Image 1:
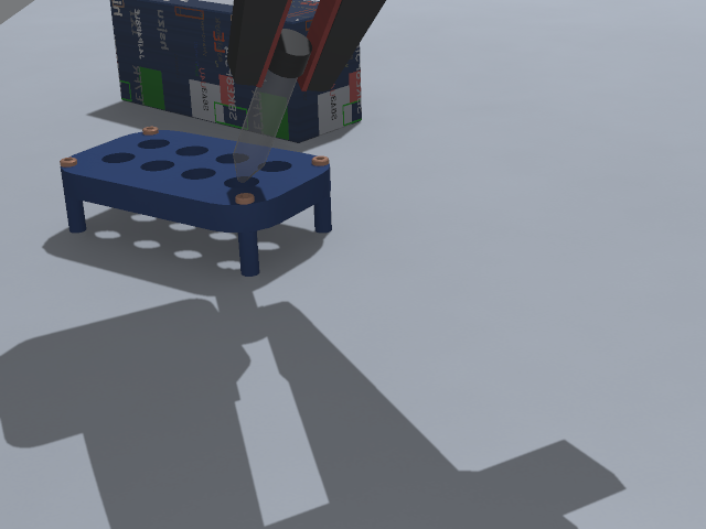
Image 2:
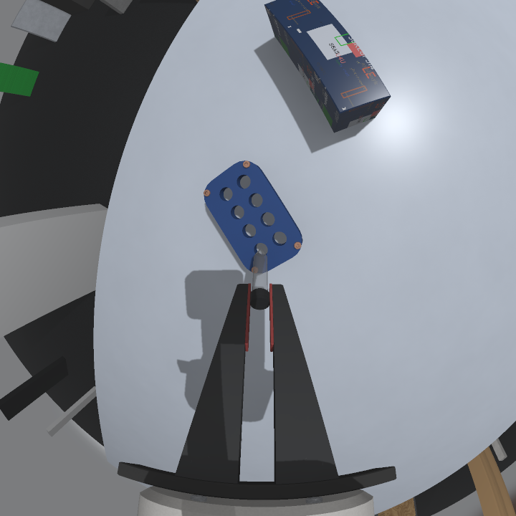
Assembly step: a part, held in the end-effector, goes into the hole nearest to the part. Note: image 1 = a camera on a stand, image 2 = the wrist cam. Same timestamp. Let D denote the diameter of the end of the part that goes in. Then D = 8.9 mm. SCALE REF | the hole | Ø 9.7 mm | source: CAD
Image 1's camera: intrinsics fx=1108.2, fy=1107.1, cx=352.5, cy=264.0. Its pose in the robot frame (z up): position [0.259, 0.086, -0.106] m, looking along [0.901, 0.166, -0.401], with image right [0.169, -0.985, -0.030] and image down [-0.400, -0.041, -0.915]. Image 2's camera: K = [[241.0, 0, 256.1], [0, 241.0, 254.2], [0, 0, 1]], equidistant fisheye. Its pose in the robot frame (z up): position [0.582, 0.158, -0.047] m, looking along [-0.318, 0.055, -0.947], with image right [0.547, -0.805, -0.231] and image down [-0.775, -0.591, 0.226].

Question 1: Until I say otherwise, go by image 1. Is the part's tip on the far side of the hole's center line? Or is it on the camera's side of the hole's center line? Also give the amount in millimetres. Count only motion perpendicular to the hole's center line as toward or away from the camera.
camera's side, 0.1 mm
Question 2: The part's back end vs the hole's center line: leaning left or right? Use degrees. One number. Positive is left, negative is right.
-18
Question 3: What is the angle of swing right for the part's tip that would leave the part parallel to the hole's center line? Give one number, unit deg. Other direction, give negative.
18
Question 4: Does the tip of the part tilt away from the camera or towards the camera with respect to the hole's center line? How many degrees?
away, 23°
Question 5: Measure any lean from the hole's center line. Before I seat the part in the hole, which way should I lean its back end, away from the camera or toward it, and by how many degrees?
Away from the camera, by 23 degrees.
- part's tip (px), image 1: [241, 179]
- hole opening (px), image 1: [241, 182]
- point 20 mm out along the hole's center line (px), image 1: [236, 110]
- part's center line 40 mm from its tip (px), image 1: [283, 62]
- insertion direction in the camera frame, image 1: [0.03, 0.92, 0.40]
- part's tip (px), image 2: [260, 250]
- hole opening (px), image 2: [260, 249]
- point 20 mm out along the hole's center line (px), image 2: [253, 256]
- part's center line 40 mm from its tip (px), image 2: [260, 295]
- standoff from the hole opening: 0.7 mm
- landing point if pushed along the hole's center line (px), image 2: [260, 249]
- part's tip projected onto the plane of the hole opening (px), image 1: [241, 182]
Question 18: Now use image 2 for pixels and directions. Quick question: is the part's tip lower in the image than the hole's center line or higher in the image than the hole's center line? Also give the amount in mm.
lower, 0.1 mm
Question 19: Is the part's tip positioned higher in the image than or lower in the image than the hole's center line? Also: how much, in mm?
lower, 0.1 mm
